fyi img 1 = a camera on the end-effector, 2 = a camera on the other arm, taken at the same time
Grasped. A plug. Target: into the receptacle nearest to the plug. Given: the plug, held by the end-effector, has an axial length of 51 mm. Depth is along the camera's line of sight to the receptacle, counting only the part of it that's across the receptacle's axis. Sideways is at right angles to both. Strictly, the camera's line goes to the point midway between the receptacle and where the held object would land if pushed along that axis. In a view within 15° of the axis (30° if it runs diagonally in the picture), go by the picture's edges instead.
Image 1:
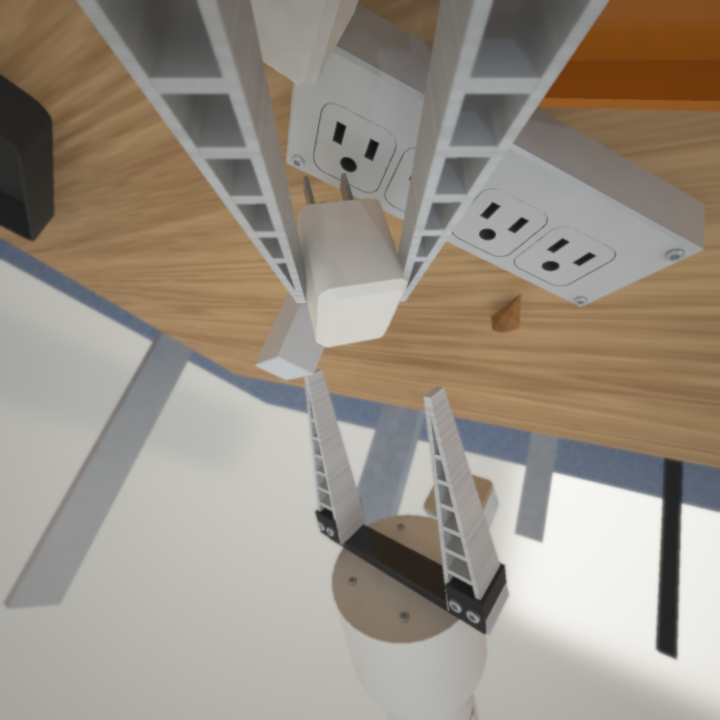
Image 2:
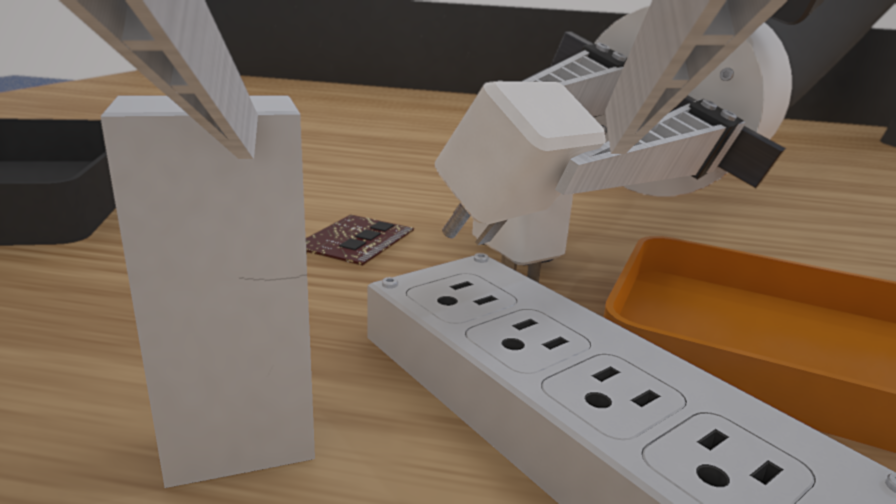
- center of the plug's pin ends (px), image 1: (323, 193)
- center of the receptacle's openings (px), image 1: (352, 153)
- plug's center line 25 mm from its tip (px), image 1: (339, 251)
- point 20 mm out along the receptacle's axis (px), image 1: (333, 192)
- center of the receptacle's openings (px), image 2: (461, 296)
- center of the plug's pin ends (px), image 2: (460, 230)
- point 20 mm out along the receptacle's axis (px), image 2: (465, 240)
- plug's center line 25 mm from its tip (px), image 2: (501, 176)
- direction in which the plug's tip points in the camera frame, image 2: [-0.47, 0.62, 0.63]
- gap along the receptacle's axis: 22.4 mm
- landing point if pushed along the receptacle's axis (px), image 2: (456, 292)
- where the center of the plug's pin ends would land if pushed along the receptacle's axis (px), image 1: (344, 148)

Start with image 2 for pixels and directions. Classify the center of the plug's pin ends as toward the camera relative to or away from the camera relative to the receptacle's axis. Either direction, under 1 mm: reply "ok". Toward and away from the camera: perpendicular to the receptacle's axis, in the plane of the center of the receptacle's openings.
away

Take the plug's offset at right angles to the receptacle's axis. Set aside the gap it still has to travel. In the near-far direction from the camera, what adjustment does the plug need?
Move it nearer the camera.

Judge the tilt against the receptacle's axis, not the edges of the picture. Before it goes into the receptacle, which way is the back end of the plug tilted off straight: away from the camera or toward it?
The back end is tilted 20° toward the camera.

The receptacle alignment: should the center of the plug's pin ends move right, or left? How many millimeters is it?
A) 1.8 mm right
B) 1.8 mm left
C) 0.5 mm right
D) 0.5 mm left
A

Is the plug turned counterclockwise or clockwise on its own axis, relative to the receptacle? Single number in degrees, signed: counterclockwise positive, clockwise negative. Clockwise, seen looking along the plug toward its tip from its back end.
8
